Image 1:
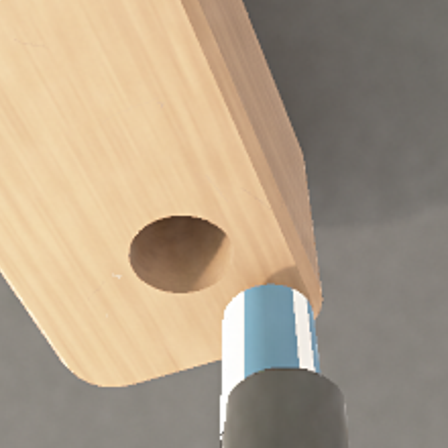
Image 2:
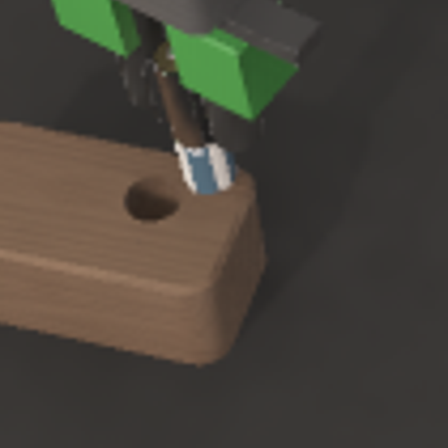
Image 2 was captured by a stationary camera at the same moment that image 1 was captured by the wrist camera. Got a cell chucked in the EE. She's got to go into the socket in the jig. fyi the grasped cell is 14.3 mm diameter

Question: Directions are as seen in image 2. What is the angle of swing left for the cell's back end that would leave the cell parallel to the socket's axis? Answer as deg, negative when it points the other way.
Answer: -2.8

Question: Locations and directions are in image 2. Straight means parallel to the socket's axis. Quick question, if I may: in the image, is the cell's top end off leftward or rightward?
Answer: It is off 2.8° leftward.

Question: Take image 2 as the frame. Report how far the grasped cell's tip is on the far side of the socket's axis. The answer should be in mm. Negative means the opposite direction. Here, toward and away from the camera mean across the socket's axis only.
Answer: +1.2

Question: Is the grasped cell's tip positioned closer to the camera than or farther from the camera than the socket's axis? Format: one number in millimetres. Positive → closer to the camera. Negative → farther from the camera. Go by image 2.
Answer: -1.2

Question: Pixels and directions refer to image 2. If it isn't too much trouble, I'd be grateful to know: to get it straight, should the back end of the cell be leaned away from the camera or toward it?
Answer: Toward

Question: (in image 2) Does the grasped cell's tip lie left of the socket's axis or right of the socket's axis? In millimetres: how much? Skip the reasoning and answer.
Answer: Right, 17.1 mm

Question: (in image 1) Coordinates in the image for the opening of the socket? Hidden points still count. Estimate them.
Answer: (181, 255)

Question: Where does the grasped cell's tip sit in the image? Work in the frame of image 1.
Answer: (268, 317)

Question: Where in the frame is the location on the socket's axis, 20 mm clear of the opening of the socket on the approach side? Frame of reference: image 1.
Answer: (170, 376)

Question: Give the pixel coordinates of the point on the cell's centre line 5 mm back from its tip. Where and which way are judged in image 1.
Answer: (269, 344)

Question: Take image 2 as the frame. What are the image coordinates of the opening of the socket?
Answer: (153, 198)

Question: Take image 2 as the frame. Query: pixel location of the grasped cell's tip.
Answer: (211, 175)

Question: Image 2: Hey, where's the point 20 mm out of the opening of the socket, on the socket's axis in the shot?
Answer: (143, 154)

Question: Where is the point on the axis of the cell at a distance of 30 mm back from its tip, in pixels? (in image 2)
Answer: (192, 104)

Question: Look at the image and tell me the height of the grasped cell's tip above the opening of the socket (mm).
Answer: 3.3 mm

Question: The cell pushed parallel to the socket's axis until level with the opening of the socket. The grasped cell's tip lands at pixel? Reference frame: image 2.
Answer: (212, 182)

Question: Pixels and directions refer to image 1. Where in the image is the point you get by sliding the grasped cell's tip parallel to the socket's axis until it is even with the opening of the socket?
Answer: (267, 300)
